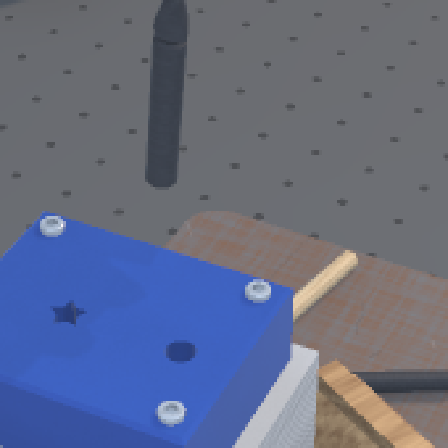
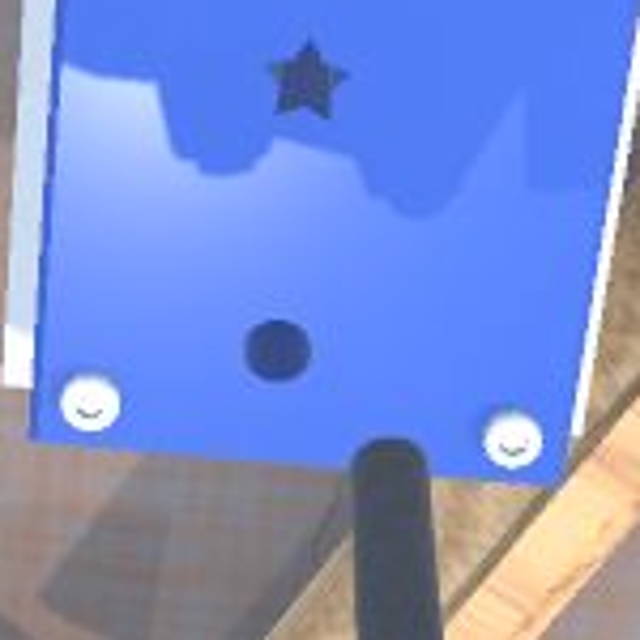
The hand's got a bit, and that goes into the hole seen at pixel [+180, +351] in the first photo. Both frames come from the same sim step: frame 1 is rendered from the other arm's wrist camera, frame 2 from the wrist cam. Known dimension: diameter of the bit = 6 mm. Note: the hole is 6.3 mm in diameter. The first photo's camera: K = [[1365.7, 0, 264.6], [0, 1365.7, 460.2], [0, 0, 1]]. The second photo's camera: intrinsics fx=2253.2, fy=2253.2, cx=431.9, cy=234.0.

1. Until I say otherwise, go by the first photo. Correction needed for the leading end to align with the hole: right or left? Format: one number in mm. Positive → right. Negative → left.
2.2
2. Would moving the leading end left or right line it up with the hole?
right
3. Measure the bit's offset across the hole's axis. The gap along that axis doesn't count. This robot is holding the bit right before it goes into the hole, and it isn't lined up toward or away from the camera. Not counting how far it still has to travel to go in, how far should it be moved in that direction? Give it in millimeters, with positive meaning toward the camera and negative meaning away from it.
+10.9 mm
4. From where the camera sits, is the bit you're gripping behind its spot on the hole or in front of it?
Behind
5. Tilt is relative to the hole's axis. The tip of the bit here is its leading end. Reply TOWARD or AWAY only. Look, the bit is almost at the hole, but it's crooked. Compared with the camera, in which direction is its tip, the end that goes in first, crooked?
AWAY
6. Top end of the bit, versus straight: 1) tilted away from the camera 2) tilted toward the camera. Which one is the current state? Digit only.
2
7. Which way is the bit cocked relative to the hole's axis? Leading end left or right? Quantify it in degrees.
left, 5°
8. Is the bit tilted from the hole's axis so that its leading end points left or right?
left
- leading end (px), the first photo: (160, 180)
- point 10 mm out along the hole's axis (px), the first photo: (179, 313)
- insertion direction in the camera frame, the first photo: [-0.01, 0.67, 0.74]
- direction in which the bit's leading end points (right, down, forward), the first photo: [-0.11, 0.65, 0.75]
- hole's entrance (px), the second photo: (277, 351)
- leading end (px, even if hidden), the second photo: (389, 464)
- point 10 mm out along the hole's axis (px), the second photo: (275, 401)
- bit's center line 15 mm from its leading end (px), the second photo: (396, 586)
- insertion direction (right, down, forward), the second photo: [-0.05, -0.39, 0.92]
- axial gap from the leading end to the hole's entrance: 33.0 mm
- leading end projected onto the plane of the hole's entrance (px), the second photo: (379, 286)
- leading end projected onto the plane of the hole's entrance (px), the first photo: (167, 315)
